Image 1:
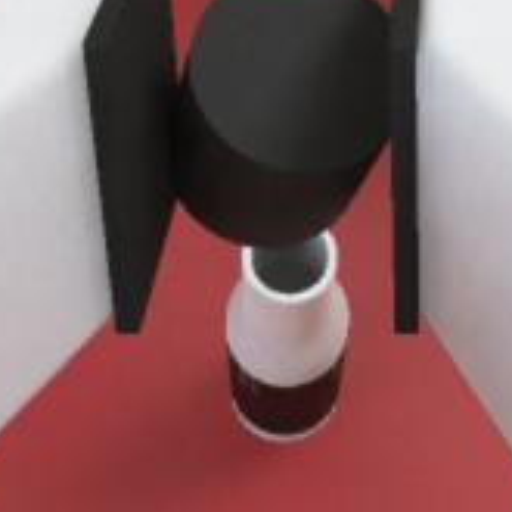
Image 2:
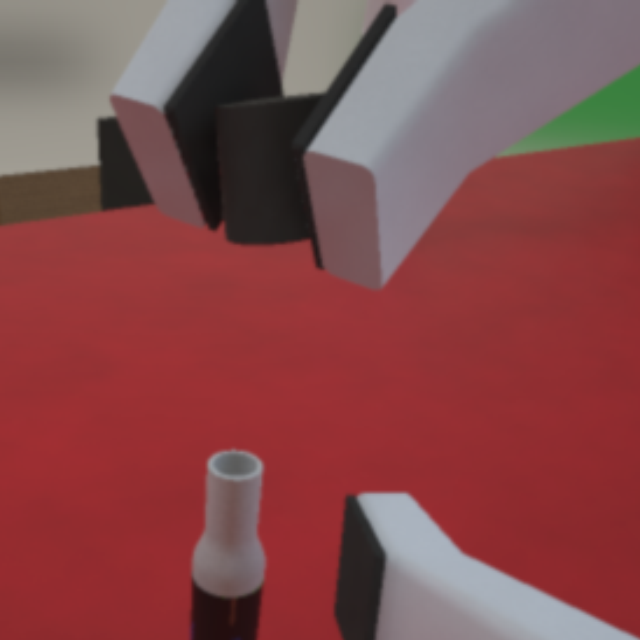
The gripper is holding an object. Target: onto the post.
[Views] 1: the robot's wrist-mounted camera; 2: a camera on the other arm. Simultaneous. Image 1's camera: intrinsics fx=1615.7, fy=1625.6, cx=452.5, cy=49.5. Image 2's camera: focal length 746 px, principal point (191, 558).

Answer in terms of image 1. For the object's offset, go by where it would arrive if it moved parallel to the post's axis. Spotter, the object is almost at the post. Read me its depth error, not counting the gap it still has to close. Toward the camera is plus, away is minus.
+4 mm
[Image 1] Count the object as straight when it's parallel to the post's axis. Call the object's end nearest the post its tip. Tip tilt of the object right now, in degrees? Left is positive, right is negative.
+9°
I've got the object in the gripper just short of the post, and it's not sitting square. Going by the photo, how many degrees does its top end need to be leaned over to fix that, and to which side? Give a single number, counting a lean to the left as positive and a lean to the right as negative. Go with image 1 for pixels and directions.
9°
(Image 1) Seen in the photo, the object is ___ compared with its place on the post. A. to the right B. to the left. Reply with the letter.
B
